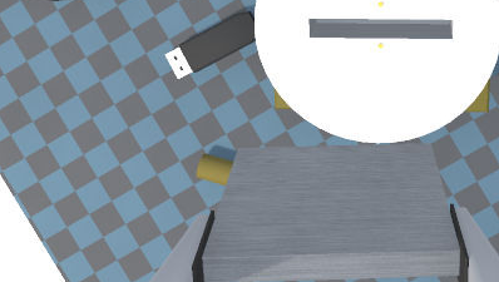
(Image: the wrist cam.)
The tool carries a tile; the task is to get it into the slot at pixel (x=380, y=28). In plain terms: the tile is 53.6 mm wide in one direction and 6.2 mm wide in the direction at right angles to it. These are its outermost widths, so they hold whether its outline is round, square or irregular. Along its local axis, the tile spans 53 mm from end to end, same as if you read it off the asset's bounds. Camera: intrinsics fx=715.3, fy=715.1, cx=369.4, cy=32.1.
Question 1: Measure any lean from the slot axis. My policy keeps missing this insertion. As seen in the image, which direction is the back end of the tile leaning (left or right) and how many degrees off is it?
Right, 5.0 degrees
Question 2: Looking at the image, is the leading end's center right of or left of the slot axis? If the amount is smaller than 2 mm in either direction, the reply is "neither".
left
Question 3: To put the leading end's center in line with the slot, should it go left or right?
right
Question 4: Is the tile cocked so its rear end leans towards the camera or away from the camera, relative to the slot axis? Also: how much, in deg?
1.0 degrees towards
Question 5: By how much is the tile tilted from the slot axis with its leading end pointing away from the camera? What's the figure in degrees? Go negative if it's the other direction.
1.0
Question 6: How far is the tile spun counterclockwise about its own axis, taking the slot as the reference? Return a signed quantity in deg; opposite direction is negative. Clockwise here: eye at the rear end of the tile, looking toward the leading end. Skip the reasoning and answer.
0.3
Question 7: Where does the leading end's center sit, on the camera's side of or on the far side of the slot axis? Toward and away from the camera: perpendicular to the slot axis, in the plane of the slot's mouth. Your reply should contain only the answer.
far side
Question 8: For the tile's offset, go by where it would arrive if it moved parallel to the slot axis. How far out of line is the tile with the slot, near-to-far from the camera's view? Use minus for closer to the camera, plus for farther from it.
+15 mm
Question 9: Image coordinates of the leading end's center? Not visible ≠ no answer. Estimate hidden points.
(335, 155)
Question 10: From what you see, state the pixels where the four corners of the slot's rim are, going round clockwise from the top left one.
(309, 18), (453, 19), (452, 39), (309, 37)
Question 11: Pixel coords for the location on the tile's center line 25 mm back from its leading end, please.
(334, 200)
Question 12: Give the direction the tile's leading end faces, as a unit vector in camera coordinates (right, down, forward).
[-0.03, -0.28, 0.96]
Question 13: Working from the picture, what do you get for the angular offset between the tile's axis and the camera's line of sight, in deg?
25.9
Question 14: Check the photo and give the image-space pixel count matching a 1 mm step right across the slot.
2.6
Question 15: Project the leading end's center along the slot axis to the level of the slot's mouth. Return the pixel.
(356, 61)
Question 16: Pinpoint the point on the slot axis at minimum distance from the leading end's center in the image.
(368, 111)
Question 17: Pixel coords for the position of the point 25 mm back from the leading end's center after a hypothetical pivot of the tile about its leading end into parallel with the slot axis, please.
(325, 200)
